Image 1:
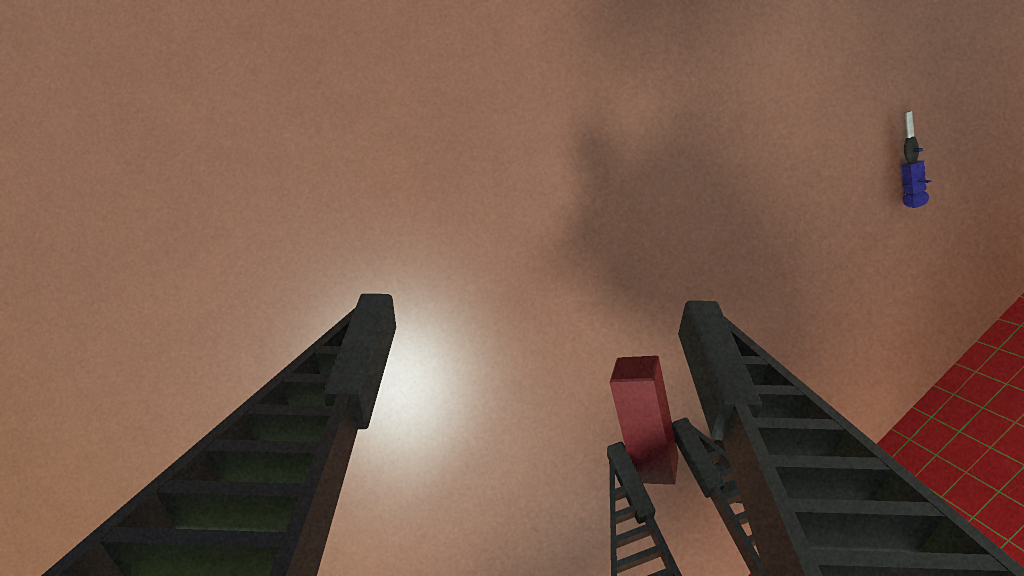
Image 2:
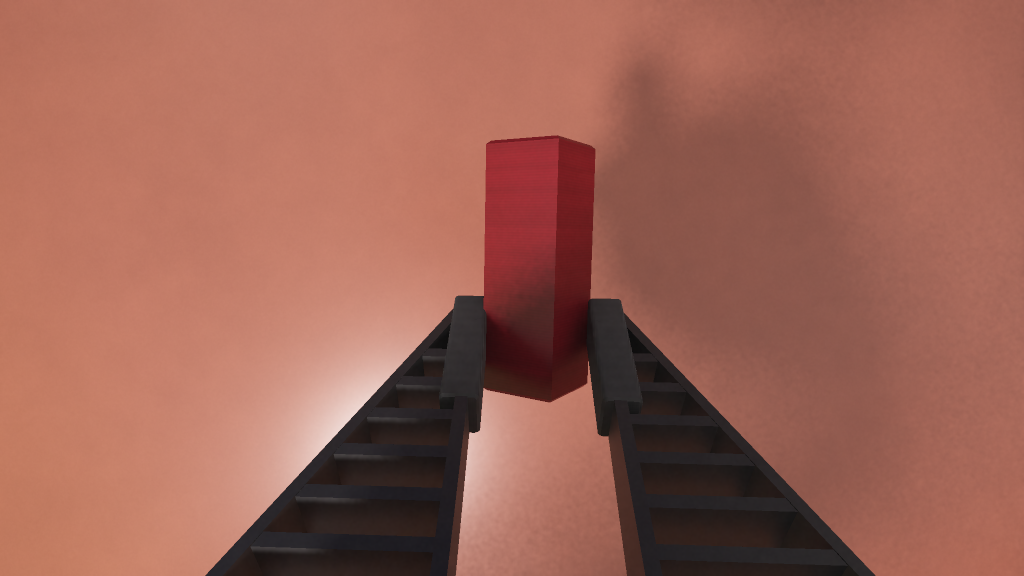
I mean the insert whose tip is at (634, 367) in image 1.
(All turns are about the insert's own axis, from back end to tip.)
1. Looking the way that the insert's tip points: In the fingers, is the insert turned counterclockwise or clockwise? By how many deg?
32° counterclockwise
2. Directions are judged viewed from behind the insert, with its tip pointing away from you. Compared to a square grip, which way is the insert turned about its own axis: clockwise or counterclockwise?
counterclockwise
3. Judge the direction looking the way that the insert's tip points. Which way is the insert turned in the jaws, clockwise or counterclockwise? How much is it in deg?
32° counterclockwise
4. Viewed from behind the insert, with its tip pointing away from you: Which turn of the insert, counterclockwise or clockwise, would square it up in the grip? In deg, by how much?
32° clockwise
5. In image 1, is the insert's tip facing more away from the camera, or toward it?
toward
